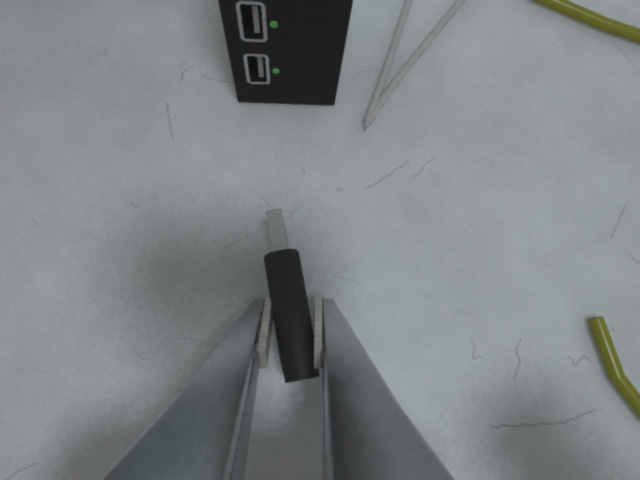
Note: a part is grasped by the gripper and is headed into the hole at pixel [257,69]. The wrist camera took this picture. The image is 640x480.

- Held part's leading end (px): x=275, y=215
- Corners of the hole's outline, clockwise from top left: x=246, y=55, x=265, y=56, x=267, y=82, x=250, y=81
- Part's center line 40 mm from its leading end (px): x=299, y=357
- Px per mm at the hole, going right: 3.5
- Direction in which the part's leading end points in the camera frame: [-0.18, -0.95, 0.24]
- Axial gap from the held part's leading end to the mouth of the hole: 42 mm
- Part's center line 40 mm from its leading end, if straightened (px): x=271, y=360
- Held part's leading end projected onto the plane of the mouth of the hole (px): x=278, y=85
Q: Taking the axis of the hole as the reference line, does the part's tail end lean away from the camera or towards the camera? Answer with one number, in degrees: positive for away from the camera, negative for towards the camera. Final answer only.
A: -1
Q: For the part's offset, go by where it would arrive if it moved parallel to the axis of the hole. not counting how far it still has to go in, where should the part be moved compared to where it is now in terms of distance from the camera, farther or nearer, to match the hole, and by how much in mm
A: nearer, 7 mm
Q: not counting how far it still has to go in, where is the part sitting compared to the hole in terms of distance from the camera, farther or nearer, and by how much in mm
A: farther, 7 mm
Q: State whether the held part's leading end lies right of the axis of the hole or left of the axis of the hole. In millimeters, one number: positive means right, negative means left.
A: 6
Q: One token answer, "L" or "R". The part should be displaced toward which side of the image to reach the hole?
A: L
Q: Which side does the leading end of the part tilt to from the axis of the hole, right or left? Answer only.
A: Left
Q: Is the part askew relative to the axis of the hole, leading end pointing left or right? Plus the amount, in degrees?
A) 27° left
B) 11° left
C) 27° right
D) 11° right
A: B
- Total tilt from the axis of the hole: 11°
